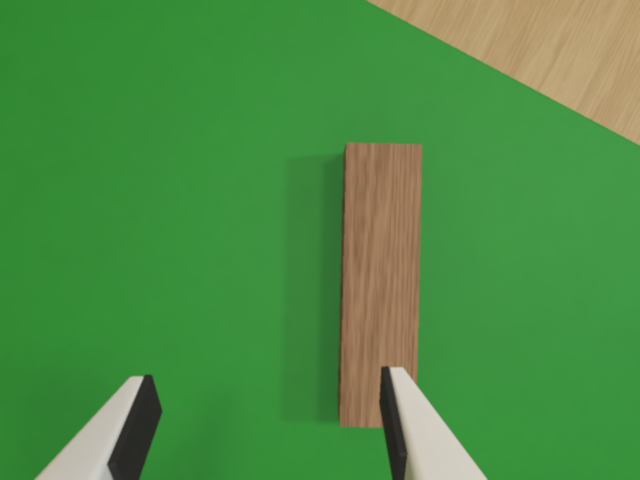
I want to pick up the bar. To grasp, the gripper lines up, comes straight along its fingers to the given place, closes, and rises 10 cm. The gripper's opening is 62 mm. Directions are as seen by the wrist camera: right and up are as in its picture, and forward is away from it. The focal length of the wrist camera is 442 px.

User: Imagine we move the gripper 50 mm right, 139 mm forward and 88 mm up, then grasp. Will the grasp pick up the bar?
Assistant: Yes
